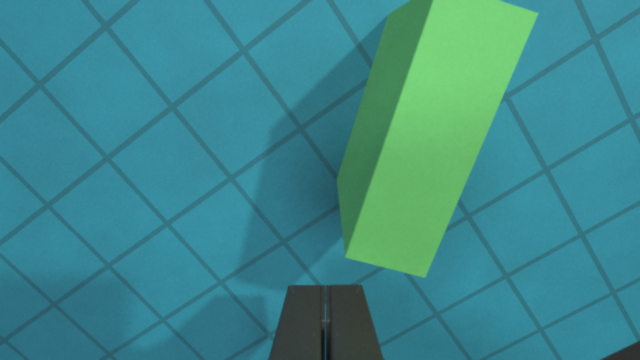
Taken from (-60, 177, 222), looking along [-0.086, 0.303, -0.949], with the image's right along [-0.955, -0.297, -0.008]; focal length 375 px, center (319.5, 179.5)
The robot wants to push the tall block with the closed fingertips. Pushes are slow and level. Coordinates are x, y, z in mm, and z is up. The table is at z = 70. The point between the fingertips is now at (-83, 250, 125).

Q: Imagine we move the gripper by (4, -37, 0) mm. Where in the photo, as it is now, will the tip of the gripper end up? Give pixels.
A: (350, 207)

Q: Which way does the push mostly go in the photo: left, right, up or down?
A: up

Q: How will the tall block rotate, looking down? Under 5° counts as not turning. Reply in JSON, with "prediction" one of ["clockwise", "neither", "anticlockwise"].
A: {"prediction": "clockwise"}

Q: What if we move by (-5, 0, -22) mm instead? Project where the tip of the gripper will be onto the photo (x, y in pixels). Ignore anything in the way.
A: (338, 282)

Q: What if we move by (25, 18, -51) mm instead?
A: (260, 259)
